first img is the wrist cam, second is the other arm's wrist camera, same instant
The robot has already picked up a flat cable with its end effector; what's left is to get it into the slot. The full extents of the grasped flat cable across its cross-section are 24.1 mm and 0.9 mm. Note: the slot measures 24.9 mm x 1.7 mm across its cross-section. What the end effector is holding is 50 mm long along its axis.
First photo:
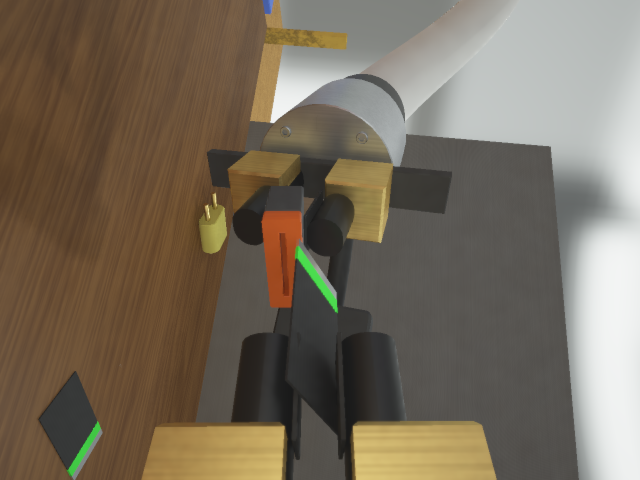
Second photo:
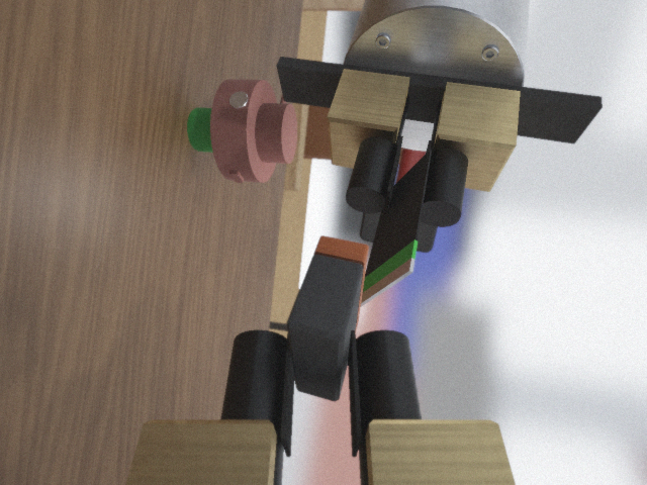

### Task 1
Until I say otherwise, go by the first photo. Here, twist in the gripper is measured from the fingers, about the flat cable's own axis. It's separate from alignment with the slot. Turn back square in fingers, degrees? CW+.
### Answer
+29°
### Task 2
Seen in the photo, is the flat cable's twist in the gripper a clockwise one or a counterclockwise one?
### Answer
It's a counterclockwise twist.
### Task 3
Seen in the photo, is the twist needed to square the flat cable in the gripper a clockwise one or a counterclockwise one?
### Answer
It's a clockwise twist.
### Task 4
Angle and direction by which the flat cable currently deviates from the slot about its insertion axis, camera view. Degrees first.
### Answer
29° counterclockwise
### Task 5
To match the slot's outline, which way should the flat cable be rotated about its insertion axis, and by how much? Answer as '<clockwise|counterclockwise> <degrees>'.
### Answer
clockwise 29
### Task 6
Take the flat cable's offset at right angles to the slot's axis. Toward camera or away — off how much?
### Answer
1 mm toward the camera.
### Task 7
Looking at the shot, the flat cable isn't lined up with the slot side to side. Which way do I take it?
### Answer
Left
